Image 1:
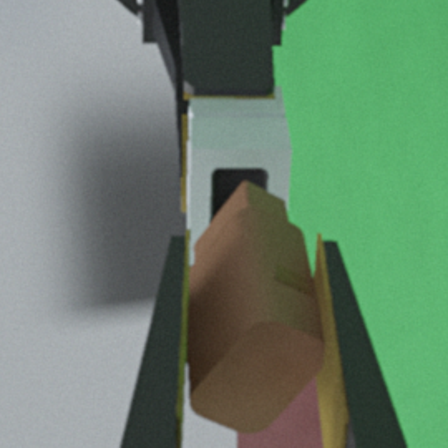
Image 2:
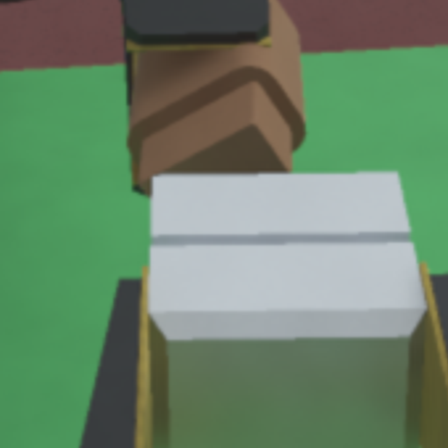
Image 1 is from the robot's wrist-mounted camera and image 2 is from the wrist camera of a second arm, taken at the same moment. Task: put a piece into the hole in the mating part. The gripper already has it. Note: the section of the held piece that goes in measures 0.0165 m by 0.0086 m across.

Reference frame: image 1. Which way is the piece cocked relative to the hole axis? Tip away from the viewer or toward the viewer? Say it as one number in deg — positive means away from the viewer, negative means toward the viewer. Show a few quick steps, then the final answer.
If it were straight, the piece would be seen about 38° from end-on
It's seen about 41° from end-on
Its rear end leans 41 - 38 = 3° away from the viewer, so its tip points toward the viewer
Answer: -3
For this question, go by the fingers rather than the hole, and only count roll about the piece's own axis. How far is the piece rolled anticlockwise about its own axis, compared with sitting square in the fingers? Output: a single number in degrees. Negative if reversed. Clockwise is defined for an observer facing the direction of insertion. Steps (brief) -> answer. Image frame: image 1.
Across its tip, its midline runs from (218, 212) to (258, 231)
Square in the fingers, that would run from (215, 222) to (262, 221)
So it's rolled about 32° clockwise
Answer: -32
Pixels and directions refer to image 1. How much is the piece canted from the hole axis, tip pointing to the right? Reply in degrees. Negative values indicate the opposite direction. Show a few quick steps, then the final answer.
Tip at (238, 221)
30 mm back along its center line: (256, 361)
If it were straight, that would be at (248, 356)
The difference has a component of 7.7 px to the right
At about 6.99 px/mm, that's 7.7 / 6.99 = 1.1 mm
Its rear end leans asin(1.1 / 30) = 2° that way, so its tip points to the left
Answer: -2
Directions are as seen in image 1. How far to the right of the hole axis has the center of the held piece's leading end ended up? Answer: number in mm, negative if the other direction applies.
-0.1
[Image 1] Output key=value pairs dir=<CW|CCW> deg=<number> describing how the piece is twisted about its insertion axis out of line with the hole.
dir=CW deg=31
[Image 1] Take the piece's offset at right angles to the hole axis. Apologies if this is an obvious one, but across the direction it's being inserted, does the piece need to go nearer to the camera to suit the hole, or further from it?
further
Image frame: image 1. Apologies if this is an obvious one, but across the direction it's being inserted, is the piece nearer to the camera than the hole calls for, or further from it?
nearer
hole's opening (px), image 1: (238, 209)
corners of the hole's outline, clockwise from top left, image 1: (214, 170), (265, 170), (260, 246), (211, 246)
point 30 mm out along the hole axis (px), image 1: (246, 330)
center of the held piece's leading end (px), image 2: (215, 179)
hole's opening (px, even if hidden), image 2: (274, 244)
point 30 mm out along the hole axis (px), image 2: (262, 99)
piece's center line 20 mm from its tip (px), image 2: (217, 94)
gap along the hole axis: 11.6 mm
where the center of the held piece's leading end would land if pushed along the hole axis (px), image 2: (216, 240)
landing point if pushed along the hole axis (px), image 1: (235, 180)
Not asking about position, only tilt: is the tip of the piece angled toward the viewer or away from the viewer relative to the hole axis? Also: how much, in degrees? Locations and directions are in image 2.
2° toward
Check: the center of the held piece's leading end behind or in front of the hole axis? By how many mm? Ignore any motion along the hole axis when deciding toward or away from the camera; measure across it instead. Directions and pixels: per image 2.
1.0 mm in front
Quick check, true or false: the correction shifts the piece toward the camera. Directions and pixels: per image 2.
False
